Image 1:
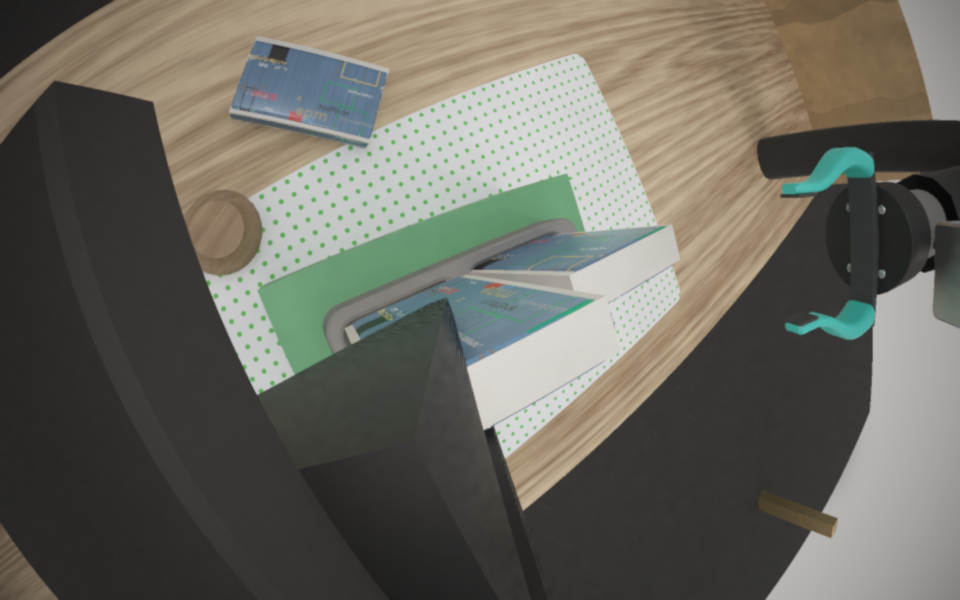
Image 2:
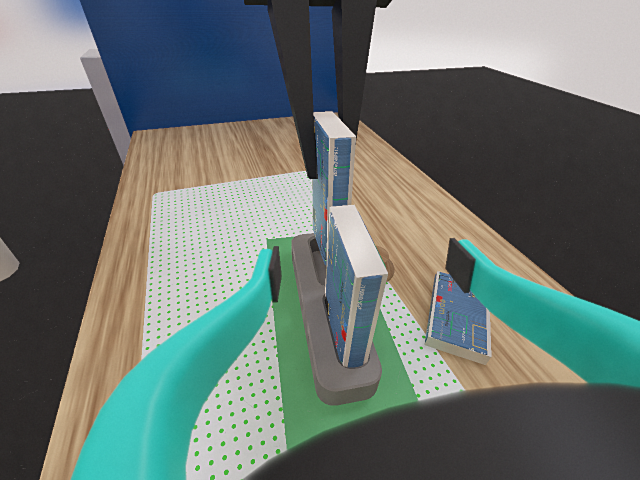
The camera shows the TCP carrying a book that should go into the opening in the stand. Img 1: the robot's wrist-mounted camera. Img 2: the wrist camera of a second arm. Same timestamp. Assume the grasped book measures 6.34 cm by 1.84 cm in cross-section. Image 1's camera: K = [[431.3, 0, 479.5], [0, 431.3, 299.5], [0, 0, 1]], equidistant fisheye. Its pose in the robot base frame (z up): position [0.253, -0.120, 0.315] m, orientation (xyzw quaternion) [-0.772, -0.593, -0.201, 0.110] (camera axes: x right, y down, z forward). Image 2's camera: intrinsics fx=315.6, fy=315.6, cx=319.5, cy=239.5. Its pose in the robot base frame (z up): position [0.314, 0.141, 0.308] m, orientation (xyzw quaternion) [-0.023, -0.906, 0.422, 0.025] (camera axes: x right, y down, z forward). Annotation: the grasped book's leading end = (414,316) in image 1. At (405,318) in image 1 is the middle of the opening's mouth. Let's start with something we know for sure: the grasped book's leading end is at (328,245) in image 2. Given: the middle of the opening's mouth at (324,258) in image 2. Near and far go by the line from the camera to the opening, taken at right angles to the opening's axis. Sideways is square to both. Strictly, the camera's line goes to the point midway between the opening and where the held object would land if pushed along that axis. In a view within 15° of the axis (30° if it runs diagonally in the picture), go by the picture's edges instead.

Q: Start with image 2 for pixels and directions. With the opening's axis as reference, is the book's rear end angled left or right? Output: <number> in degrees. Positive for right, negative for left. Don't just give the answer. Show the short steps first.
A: Tip at (328,245)
50 mm back along its center line: (329,194)
If it were straight, that would be at (331,196)
The difference has a component of 1.5 px left
At about 1.28 px/mm, that's 1.5 / 1.28 = 1.2 mm
Its rear end leans asin(1.2 / 50) = 1° that way, so its tip points right
=> -1

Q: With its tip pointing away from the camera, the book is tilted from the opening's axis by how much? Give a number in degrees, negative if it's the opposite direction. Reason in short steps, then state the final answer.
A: If it were straight, the book would be seen about 49° from end-on
It's seen about 53° from end-on
Its rear end leans 53 - 49 = 4° farther from the camera, so its tip points closer to the camera
=> -4

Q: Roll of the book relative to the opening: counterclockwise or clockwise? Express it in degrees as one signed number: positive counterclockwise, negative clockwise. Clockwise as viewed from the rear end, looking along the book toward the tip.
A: 1

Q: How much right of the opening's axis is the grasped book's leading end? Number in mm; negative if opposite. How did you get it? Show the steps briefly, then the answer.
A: Tip at (328,245), opening at (324,258)
Gap along the axis ≈ 16.3 mm
Pushed straight in, it lands at (327,258)
Its miss has a component of 3.0 px right
Scale that way ≈ 1.1 px/mm
Offset = 3.0 / 1.1 = 2.7 mm
=> 2.7
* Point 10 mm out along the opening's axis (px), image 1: (410,320)
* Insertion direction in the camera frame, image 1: [-0.44, -0.07, 0.90]
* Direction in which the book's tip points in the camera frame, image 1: [-0.37, -0.11, 0.92]
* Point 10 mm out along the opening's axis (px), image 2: (325,250)
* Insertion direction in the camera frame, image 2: [-0.03, 0.77, 0.64]
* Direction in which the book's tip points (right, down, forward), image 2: [-0.01, 0.81, 0.58]
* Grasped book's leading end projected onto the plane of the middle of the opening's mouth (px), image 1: (404,312)
